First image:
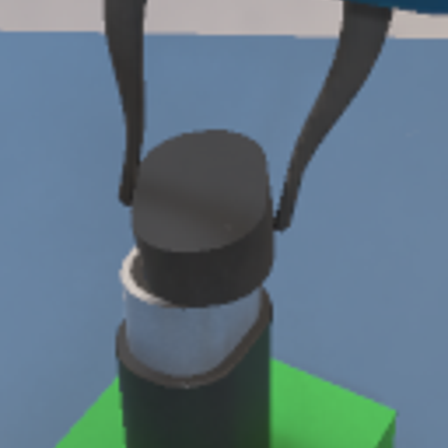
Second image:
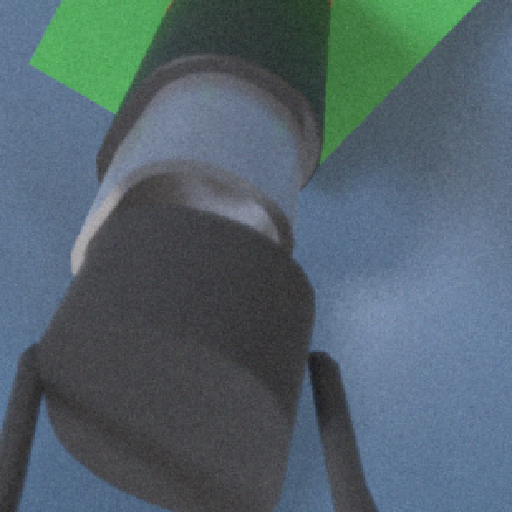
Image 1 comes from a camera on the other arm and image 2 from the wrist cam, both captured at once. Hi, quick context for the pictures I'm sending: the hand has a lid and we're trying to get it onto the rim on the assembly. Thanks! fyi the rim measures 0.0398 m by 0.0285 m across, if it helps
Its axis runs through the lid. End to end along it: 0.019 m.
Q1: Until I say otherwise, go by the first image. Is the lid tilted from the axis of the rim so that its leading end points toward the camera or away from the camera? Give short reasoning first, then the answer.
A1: If it were straight, the lid would be seen about 49° from end-on
It's seen about 47° from end-on
Its tail end leans 49 - 47 = 2° toward the camera, so its leading end points away from the camera
So: Away

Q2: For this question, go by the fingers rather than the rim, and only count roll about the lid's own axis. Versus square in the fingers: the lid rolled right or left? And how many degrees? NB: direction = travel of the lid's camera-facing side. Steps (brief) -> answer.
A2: Across its leading end, its midline runs from (146, 246) to (274, 238)
Square in the fingers, that would run from (146, 245) to (274, 239)
So it's rolled about 1° right
So: 1° right

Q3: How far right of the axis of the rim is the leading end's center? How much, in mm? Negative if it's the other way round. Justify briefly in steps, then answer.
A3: Leading end at (210, 242), rim at (191, 254)
Gap along the axis ≈ 6.8 mm
Pushed straight on, it lands at (211, 263)
Its miss has a component of 18.7 px right
Scale that way ≈ 3.93 px/mm
Offset = 18.7 / 3.93 = 4.8 mm
So: 4.8

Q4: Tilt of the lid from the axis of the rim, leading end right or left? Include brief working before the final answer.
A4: Leading end at (210, 242)
10 mm back along its center line: (204, 213)
If it were straight, that would be at (209, 211)
The difference has a component of 4.5 px left
At about 4.09 px/mm, that's 4.5 / 4.09 = 1.1 mm
Its tail end leans asin(1.1 / 10) = 6° that way, so its leading end points right
So: Right

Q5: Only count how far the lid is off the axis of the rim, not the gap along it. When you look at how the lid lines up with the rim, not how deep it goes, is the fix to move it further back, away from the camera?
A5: Yes

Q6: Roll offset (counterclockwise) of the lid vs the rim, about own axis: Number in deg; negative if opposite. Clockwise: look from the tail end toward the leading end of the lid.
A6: 28
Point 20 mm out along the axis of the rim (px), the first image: (189, 193)
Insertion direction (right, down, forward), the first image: [0.01, 0.84, 0.55]
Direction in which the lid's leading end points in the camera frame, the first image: [0.11, 0.80, 0.59]
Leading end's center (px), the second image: (200, 312)
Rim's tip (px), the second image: (176, 257)
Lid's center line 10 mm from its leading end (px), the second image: (179, 371)
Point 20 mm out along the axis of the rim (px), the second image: (144, 369)
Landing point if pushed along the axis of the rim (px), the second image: (208, 277)

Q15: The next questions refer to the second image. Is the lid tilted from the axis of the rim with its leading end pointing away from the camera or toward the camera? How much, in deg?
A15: 4° toward

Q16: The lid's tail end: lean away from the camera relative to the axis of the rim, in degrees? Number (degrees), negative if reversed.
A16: 4

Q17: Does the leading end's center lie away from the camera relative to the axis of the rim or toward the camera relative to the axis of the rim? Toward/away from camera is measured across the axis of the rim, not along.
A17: Away

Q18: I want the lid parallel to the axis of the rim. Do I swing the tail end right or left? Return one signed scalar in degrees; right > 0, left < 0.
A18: 6

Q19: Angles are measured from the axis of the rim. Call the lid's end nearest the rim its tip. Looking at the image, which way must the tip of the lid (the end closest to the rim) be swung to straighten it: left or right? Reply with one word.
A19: left

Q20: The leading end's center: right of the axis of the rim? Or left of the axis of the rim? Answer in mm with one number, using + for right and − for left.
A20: 5.5

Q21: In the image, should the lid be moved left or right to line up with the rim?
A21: Left
